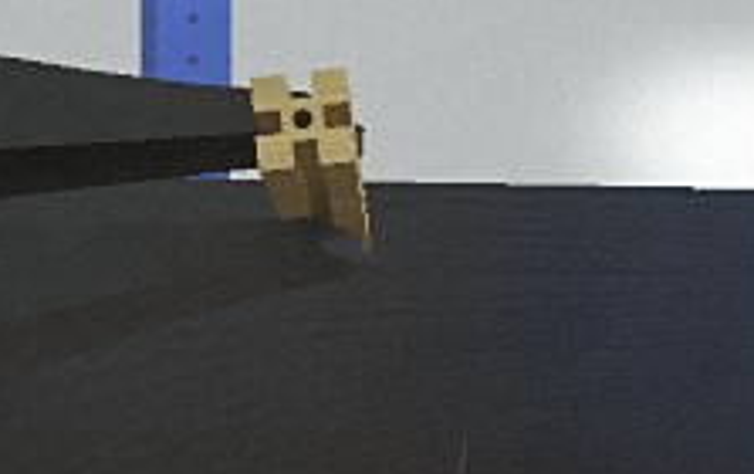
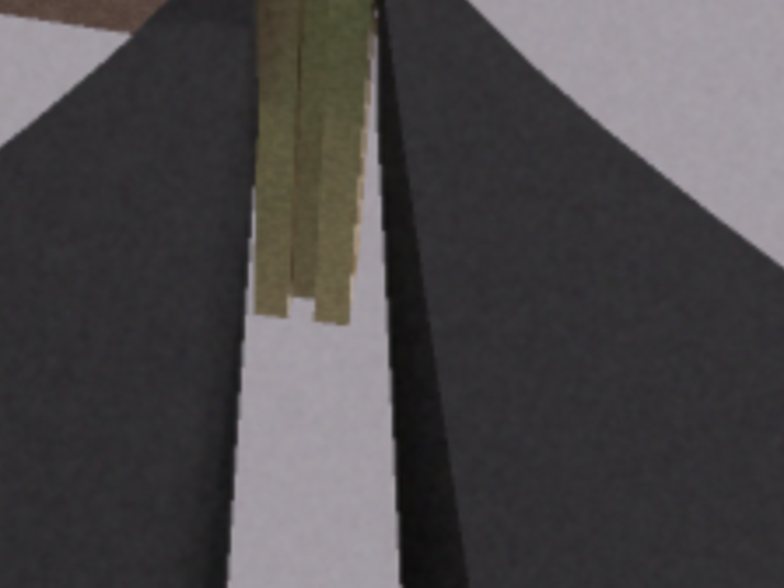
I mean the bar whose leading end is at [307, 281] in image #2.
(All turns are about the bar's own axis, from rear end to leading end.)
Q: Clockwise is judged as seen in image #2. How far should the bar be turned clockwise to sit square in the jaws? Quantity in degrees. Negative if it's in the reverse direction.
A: -7
